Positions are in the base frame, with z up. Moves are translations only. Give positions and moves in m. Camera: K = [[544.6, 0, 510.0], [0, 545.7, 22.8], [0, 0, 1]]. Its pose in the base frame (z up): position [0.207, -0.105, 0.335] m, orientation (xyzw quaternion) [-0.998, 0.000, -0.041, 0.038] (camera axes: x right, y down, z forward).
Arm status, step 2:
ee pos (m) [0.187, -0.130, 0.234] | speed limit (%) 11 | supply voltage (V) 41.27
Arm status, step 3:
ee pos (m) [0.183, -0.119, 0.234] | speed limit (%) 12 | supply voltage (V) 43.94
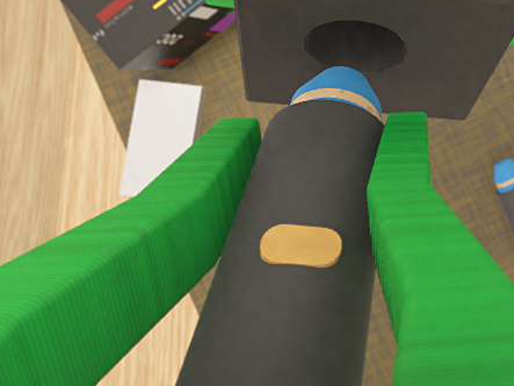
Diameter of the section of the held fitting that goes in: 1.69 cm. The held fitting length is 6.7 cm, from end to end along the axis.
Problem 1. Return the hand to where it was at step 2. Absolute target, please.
[0.187, -0.130, 0.234]
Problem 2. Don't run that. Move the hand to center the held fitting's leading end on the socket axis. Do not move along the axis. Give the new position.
[0.186, -0.116, 0.239]
